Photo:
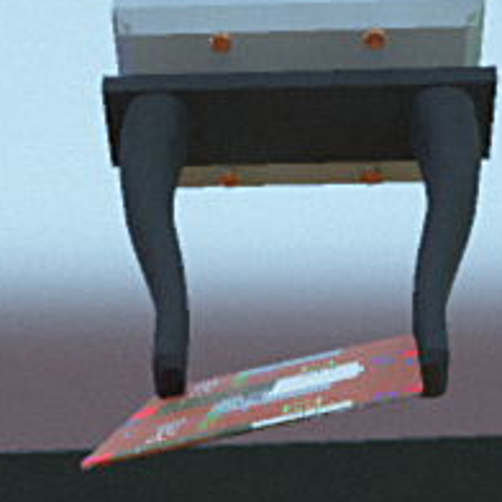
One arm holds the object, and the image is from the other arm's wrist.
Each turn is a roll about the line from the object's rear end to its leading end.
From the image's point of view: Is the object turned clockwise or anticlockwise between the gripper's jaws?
anticlockwise
